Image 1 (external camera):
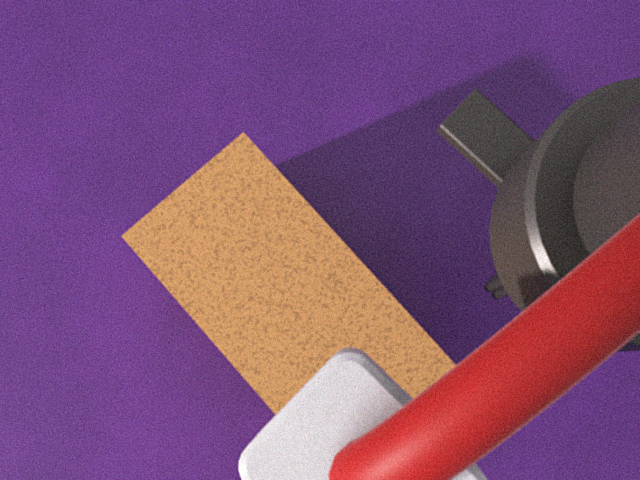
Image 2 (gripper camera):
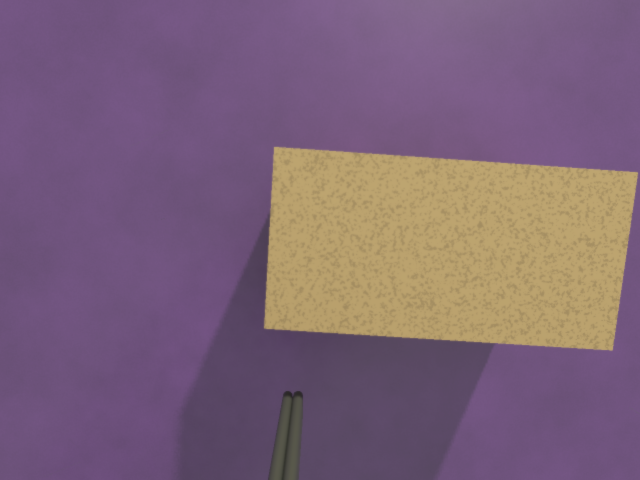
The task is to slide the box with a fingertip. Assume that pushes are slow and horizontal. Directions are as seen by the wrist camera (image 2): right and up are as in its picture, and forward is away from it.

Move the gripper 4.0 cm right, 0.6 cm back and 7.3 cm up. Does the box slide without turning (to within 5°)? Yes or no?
No

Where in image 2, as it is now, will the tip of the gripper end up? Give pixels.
(391, 231)

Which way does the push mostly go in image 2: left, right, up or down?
up

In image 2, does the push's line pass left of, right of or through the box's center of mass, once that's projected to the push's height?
Left of it

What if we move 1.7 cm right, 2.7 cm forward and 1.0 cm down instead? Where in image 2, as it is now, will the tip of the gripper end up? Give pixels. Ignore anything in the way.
(331, 398)

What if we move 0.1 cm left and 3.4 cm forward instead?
(296, 375)

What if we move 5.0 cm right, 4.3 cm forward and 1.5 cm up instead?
(390, 340)
